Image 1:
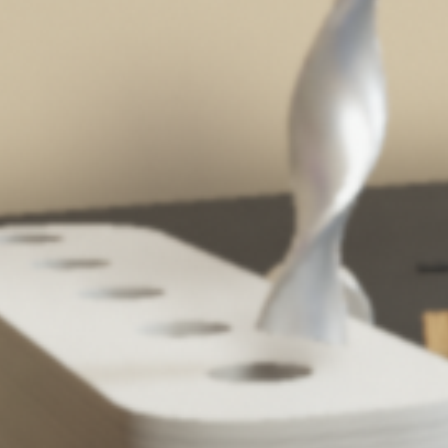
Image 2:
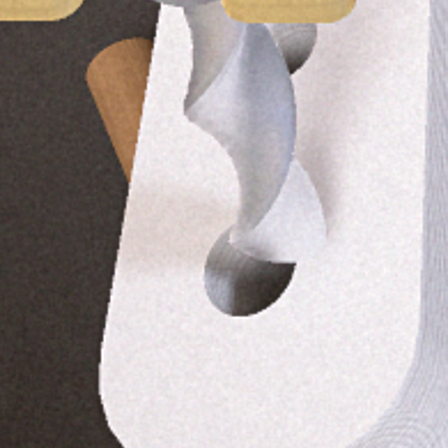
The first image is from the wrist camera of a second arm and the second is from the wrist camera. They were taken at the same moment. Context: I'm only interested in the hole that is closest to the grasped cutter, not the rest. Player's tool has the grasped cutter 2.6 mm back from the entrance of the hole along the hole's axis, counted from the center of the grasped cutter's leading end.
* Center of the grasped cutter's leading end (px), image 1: [301, 338]
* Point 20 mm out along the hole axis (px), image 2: [150, 192]
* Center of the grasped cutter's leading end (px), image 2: [281, 242]
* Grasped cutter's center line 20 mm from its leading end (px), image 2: [247, 129]

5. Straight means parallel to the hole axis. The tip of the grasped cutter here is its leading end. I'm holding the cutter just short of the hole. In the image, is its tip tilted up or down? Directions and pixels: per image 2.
Down

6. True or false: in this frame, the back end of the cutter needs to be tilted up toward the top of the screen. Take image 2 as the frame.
False

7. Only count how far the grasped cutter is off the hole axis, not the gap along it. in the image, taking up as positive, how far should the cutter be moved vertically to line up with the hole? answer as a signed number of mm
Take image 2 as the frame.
-1.1 mm
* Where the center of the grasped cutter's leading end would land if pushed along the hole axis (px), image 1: [302, 367]
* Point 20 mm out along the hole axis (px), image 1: [253, 142]
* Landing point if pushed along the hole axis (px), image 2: [291, 250]
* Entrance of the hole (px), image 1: [260, 372]
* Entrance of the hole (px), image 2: [250, 265]

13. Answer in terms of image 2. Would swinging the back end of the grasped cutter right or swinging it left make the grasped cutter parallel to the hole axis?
Left

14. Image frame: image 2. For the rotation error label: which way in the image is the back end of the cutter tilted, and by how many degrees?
Right, 13°
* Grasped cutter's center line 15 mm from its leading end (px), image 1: [328, 172]

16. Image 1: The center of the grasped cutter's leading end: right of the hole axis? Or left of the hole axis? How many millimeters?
3.6 mm right

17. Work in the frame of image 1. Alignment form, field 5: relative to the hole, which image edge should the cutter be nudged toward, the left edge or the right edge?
Left edge

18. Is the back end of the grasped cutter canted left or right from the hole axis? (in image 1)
Right
